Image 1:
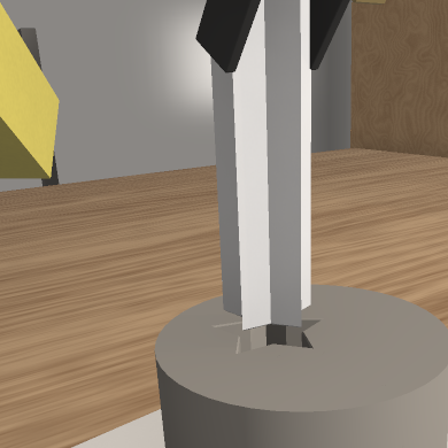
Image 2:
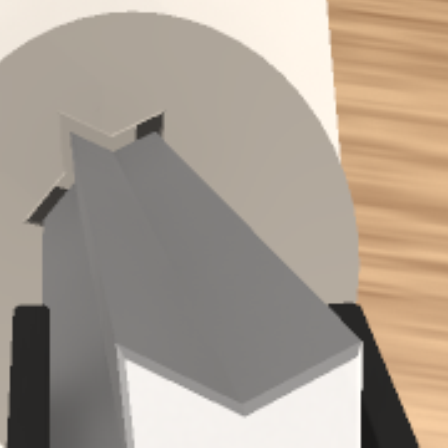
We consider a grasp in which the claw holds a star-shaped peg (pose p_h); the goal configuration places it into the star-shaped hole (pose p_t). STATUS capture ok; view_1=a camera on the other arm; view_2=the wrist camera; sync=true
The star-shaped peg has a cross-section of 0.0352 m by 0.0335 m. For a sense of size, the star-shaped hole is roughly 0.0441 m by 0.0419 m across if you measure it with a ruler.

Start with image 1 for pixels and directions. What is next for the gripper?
It's lined up and straight, so guide it straight in.
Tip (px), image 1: (268, 314)
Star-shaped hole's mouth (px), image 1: (269, 329)
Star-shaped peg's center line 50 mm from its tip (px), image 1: (265, 188)
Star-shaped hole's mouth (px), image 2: (112, 189)
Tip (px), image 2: (113, 194)
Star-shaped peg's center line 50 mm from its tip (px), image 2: (137, 257)
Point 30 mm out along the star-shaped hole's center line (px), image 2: (124, 217)
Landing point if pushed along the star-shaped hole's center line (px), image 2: (111, 189)
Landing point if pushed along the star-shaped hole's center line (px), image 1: (269, 329)
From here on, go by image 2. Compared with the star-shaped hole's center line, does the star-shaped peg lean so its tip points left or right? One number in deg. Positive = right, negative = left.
0
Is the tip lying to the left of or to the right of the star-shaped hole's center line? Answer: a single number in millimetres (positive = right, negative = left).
0
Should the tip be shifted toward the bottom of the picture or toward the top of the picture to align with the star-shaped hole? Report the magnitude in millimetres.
0 mm
